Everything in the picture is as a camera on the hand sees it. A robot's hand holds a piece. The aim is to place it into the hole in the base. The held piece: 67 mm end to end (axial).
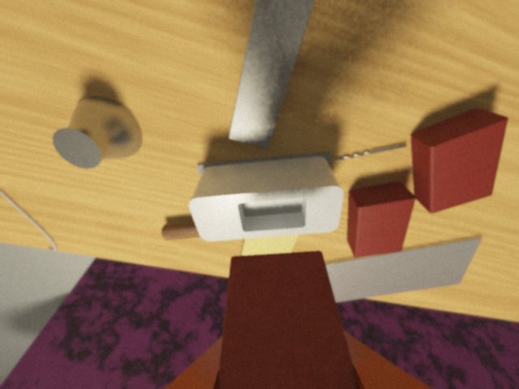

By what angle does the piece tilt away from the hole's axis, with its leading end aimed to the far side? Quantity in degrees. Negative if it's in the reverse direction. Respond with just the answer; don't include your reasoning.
-4.1
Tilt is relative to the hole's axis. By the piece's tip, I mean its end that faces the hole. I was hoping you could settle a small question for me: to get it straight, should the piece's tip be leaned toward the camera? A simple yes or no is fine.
No
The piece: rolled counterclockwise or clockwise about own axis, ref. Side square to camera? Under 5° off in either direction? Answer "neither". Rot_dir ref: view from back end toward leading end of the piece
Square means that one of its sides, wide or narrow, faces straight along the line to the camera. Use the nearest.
neither
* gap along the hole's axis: 47.4 mm
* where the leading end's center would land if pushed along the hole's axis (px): (272, 212)
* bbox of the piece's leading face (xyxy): [229, 249, 322, 282]
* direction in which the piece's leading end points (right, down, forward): [-0.02, -0.66, 0.75]
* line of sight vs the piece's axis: 57.7°
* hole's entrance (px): (272, 215)
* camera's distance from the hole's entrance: 16.0 cm
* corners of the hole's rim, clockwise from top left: (236, 203), (306, 197), (305, 227), (242, 232)
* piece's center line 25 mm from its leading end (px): (280, 315)
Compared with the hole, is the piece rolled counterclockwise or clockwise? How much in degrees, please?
0.7° clockwise
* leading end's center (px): (276, 267)
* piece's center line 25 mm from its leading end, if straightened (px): (280, 313)
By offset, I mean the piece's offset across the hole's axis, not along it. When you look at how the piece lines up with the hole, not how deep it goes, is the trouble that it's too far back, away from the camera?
No
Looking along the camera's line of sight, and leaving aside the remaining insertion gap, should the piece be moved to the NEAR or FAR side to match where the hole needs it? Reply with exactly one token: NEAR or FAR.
FAR
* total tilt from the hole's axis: 4.1°
